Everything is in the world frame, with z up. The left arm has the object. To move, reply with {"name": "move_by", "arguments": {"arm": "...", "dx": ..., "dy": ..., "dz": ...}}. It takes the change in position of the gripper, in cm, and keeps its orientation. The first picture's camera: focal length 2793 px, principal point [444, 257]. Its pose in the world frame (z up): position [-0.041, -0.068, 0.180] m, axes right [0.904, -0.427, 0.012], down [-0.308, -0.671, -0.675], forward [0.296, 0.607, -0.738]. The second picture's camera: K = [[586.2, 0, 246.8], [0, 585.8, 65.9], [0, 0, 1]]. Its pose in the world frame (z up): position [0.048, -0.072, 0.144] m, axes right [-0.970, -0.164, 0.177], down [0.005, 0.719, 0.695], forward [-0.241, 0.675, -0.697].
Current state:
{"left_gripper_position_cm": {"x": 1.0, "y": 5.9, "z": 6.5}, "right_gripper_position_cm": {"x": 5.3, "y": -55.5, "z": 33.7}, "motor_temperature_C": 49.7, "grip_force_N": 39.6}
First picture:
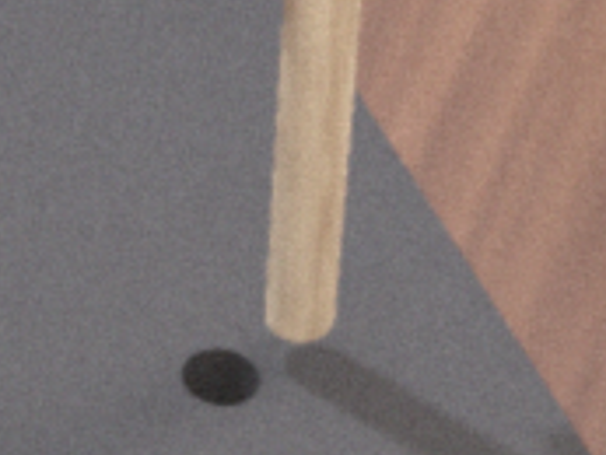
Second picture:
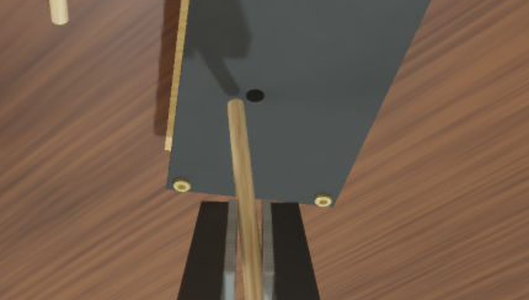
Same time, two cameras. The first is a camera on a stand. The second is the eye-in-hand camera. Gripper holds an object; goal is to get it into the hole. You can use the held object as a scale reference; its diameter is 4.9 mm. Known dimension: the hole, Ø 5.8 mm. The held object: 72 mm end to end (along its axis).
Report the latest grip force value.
39.6 N
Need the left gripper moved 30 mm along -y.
{"name": "move_by", "arguments": {"arm": "left", "dx": 0.0, "dy": -3.0, "dz": 0.0}}
